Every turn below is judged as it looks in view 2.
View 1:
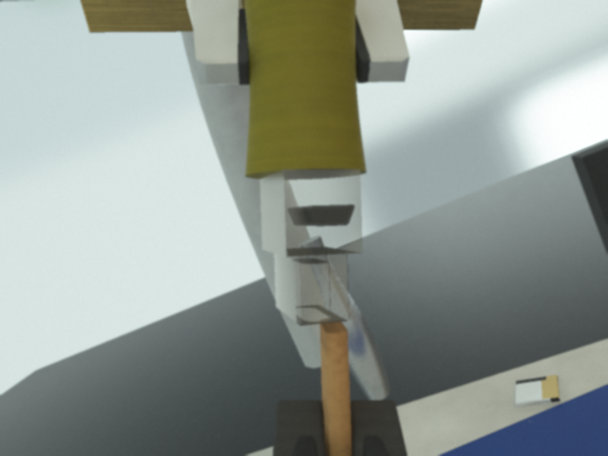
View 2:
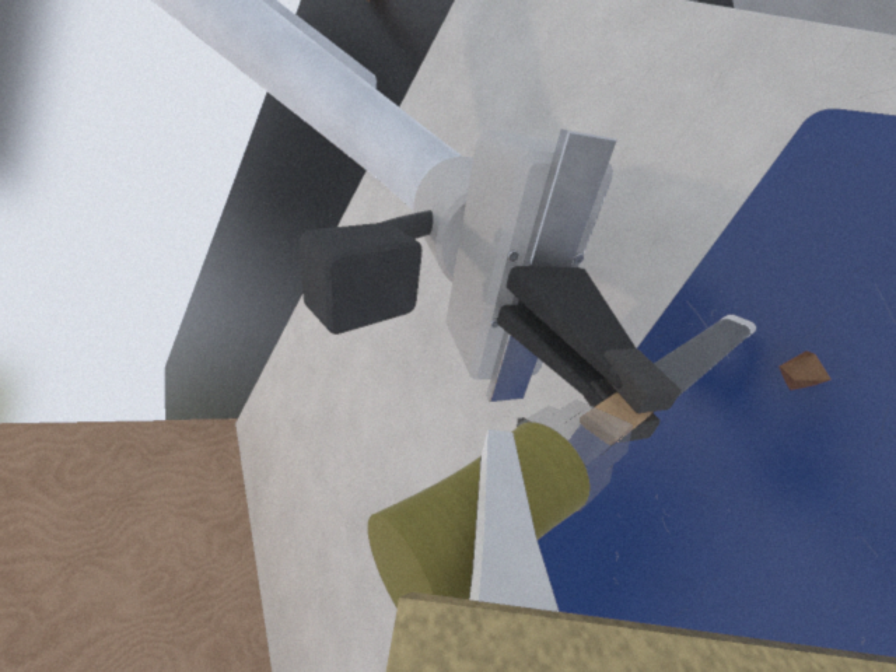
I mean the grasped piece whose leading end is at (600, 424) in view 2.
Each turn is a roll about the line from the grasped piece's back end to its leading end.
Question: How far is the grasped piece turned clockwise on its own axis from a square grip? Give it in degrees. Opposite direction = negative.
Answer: -11
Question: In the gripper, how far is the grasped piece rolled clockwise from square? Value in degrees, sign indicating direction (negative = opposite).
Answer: -11
